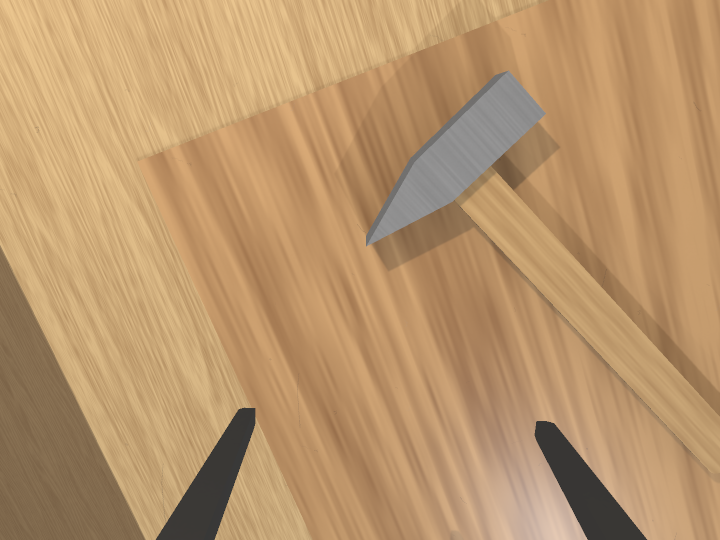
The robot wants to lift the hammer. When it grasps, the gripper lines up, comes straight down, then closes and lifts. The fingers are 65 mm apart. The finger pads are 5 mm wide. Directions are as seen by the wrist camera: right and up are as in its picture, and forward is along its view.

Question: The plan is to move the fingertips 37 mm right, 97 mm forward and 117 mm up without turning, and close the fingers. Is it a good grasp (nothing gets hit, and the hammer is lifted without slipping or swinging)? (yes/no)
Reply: no

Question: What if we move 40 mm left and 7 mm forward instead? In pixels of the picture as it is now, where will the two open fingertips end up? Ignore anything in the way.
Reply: (99, 407) and (364, 419)

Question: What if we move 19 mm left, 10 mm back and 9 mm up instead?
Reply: (158, 385) and (460, 399)

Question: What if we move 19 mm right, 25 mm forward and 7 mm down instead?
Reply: (342, 416) and (577, 427)

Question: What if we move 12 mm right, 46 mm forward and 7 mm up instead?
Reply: (321, 354) and (529, 364)

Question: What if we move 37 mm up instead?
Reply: (255, 254) and (535, 266)

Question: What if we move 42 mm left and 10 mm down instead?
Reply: (75, 457) and (355, 469)

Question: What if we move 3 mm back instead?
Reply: (253, 418) and (539, 431)
